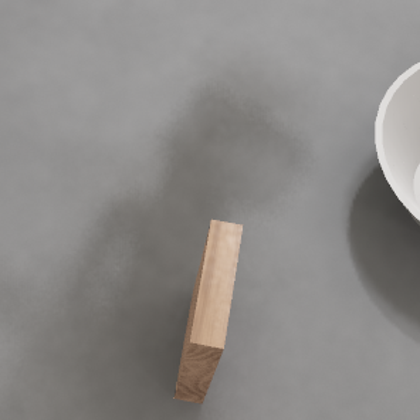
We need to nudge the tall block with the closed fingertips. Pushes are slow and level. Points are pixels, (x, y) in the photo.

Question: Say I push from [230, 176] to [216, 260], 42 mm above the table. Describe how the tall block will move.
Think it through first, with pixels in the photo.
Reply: In the photo, it goes mostly down.
The center of mass is at [206, 316]. Projected to the push's height, it's at [208, 309].
The push's line passes through the center of mass.
Pushing down, through the center of mass, slides it with almost no turn.
Answer: It slides along with almost no turn.
